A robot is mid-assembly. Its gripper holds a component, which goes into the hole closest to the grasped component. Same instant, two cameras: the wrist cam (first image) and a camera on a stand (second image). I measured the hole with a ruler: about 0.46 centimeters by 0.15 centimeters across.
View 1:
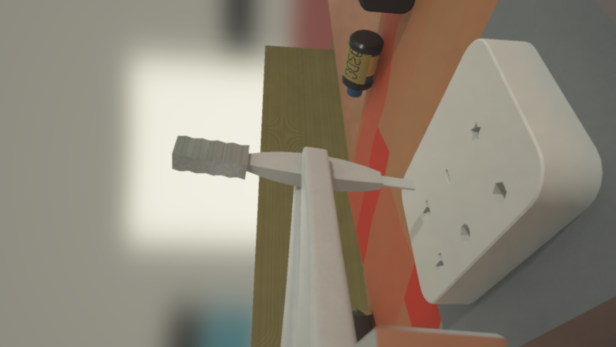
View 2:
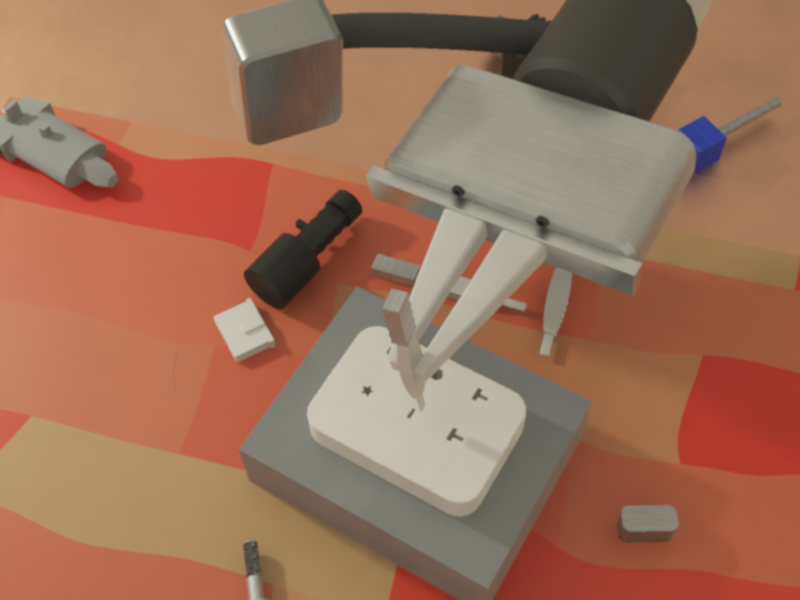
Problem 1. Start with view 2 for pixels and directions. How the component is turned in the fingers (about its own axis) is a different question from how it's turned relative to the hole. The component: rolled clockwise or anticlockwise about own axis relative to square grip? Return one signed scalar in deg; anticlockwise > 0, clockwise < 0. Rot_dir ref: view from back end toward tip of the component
10
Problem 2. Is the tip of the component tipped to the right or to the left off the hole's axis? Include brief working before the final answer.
Tip at (422, 408)
50 mm back along its center line: (403, 334)
If it were straight, that would be at (421, 337)
The difference has a component of 18.0 px to the left
At about 3.07 px/mm, that's 18.0 / 3.07 = 5.9 mm
Its back end leans asin(5.9 / 50) = 7° that way, so its tip points to the right
Answer: right
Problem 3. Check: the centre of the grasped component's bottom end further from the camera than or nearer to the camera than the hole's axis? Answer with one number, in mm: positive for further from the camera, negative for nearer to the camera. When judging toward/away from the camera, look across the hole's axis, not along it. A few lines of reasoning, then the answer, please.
View 2: tip at (422, 408), hole at (411, 413)
View 1: tip at (413, 185), hole at (447, 176)
Let g be the gap along the axis, d the offset away from view 2's camera, and s the offset to the right in view 2
s ≈ 4.2 mm
In view 2 it looks 1.8 mm out along the axis: 0.45 g + 0.89 d - 0.01 s = 1.8
In view 1 it looks 9.7 mm out along the axis: 0.91 g - 0.39 d + 0.15 s = 9.7
Solving: g = 8.9 mm, d = -2.4 mm
Answer: -2.4
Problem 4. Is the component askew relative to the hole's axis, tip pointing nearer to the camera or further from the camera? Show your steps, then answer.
If it were straight, the component would be seen about 27° from end-on
It's seen about 29° from end-on
Its back end leans 29 - 27 = 2° further from the camera, so its tip points nearer to the camera
Answer: nearer
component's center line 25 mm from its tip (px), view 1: (333, 174)
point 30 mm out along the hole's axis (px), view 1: (347, 172)
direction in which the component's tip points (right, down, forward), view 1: [0.98, 0.13, 0.17]
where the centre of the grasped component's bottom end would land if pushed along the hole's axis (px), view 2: (422, 419)
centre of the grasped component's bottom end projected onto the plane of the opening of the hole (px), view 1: (441, 186)
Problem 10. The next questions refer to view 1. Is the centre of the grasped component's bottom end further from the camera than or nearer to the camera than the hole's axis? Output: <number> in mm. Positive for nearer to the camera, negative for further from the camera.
-3.9
